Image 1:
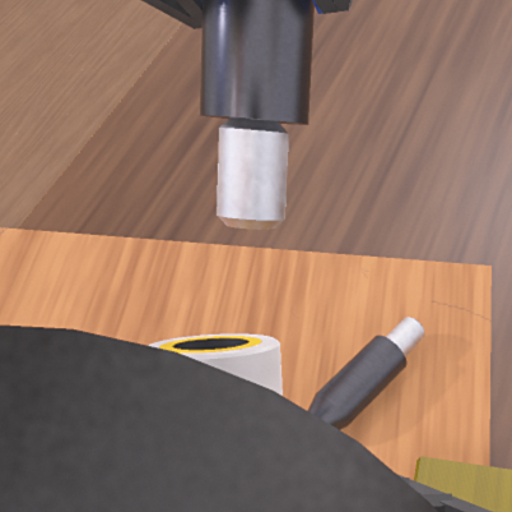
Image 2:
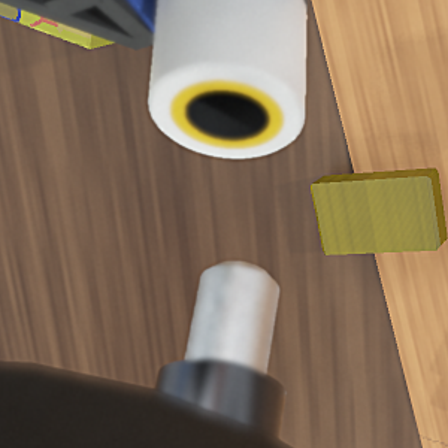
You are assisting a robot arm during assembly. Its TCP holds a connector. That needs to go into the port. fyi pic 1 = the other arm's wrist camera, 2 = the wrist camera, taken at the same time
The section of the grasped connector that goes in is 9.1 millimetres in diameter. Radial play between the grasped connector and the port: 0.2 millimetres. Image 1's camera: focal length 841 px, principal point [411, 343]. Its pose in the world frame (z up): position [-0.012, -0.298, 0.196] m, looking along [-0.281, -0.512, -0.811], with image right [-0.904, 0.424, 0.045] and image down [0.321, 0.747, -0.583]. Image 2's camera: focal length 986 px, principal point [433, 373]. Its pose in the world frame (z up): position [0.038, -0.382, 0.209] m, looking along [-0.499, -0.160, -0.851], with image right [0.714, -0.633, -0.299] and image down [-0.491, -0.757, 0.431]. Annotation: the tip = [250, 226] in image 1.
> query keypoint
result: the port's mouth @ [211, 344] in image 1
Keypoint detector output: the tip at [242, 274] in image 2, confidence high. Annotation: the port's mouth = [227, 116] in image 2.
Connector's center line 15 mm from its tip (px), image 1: [255, 112]
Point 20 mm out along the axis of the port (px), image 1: [200, 182]
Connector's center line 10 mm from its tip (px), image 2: [228, 352]
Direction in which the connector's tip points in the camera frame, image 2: [0.08, -0.92, 0.38]
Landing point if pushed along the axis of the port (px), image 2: [246, 171]
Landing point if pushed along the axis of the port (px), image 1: [256, 330]

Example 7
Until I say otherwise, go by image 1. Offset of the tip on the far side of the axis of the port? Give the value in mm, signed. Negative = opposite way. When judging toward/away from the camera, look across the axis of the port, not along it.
9.2

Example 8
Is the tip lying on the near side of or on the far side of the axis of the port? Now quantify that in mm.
9.2 mm to the far side

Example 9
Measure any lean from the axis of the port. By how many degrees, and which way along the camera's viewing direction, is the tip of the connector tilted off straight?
4° away from the camera

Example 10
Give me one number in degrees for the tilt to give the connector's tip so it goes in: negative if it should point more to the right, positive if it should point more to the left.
-5°
